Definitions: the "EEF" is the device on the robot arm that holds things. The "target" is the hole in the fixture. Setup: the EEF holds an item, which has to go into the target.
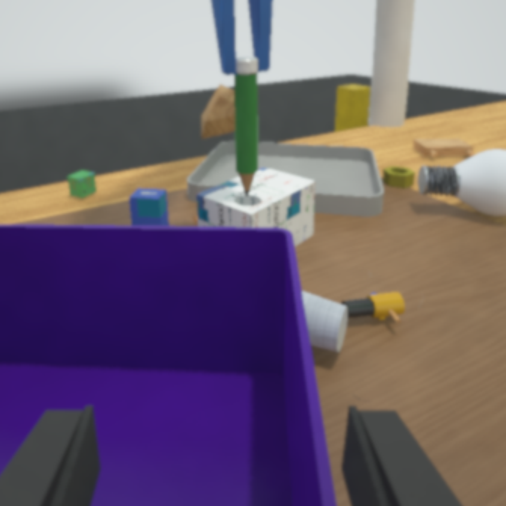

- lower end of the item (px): [247, 195]
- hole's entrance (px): [248, 200]
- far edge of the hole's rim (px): [247, 194]
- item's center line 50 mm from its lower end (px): [246, 123]
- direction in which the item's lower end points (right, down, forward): [0.03, 0.95, 0.30]
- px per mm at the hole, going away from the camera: 0.6
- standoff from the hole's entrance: 2.5 mm
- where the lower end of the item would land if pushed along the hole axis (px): [247, 199]
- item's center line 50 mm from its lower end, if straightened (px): [246, 123]
